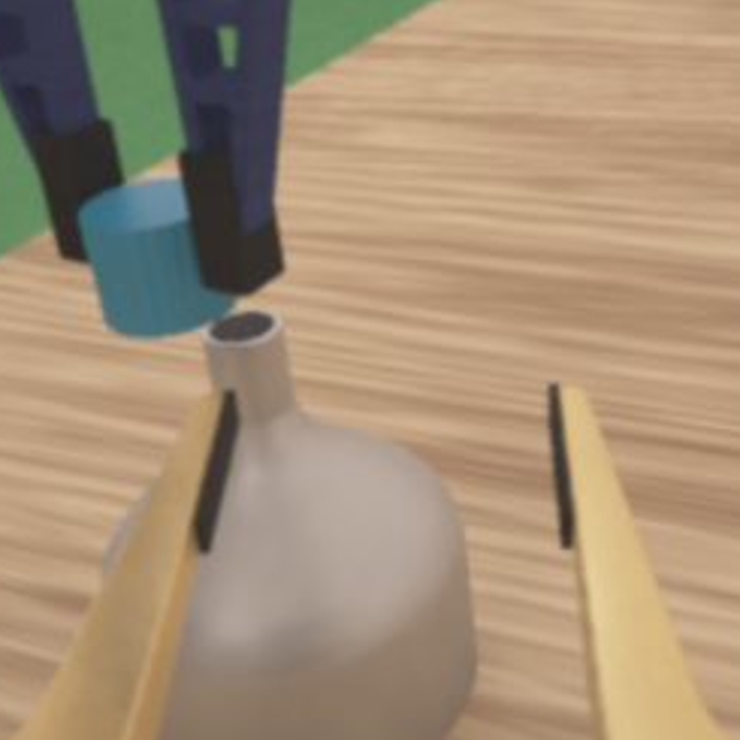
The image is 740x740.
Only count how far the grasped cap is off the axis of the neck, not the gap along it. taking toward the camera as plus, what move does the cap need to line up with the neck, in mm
-7.5 mm
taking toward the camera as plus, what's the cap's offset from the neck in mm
+7.5 mm
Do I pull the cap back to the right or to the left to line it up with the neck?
right
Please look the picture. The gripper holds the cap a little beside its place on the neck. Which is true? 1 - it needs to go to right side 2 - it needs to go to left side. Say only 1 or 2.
1
